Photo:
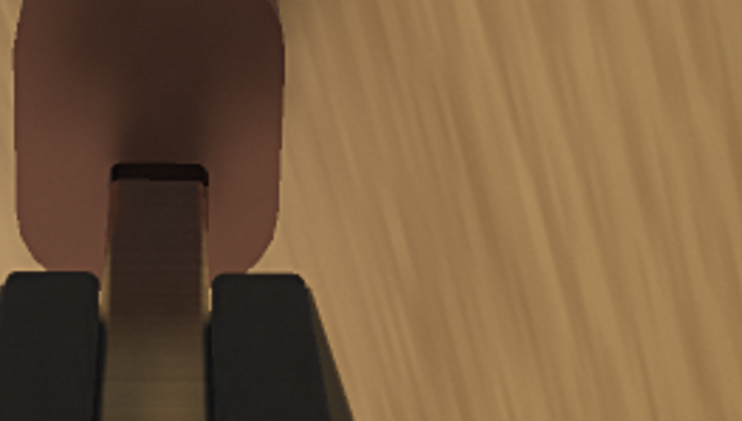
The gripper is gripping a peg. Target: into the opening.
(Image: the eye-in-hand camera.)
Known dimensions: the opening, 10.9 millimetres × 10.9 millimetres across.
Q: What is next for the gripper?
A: It's lined up and straight, so slide it straight in.
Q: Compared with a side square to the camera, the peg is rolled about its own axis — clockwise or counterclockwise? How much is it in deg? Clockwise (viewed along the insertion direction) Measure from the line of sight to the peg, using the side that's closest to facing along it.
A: 0 degrees
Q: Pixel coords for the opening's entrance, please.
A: (158, 207)
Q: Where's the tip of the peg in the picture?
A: (156, 219)
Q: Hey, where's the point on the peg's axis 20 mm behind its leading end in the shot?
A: (155, 325)
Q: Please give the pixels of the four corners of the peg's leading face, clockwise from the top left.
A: (115, 181), (199, 182), (197, 256), (114, 255)
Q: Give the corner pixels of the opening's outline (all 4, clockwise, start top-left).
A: (109, 162), (208, 163), (206, 250), (108, 249)
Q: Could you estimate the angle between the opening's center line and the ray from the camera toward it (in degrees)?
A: 29
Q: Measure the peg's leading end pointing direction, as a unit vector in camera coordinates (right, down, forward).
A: [-0.02, -0.32, 0.95]
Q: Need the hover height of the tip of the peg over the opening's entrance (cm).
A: 0.3
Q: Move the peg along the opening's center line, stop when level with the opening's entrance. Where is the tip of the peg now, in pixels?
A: (156, 205)
